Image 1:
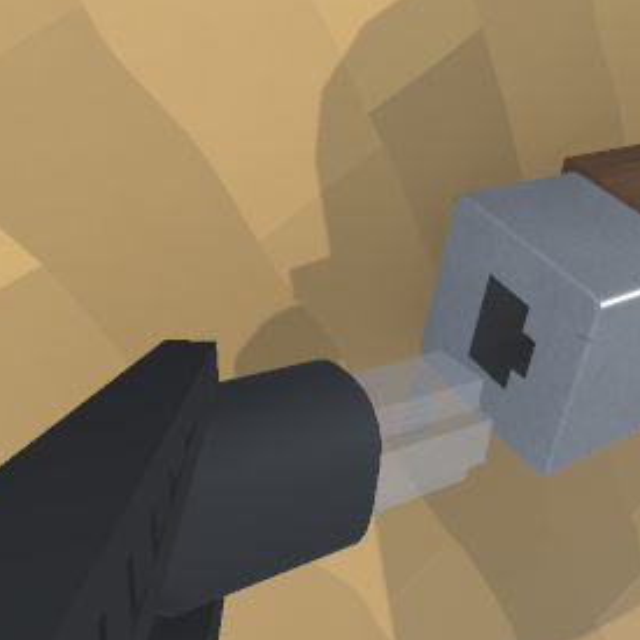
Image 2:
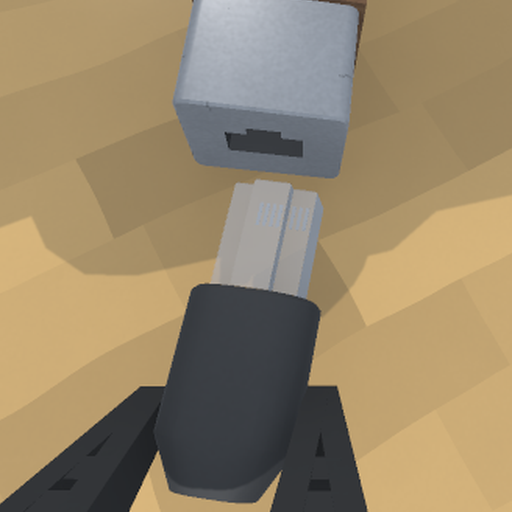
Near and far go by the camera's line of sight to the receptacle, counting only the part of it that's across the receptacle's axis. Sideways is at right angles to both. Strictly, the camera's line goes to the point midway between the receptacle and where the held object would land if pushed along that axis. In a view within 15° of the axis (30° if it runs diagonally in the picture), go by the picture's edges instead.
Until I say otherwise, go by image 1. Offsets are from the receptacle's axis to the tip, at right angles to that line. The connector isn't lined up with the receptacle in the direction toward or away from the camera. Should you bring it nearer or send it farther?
Farther
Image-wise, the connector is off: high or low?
Low
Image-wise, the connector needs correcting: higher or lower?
Higher
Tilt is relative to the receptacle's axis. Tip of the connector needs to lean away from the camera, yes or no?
No
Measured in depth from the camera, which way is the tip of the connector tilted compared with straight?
Away from the camera
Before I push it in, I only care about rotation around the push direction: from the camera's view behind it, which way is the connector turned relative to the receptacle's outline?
Counterclockwise
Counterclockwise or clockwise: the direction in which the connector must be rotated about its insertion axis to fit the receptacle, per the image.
clockwise
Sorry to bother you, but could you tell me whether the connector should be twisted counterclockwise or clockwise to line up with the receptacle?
Clockwise
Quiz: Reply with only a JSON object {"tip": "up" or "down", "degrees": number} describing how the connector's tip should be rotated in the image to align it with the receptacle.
{"tip": "up", "degrees": 3}
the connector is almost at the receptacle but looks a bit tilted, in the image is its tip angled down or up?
its tip is angled down.
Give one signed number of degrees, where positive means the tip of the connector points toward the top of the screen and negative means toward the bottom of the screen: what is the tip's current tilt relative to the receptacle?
-3
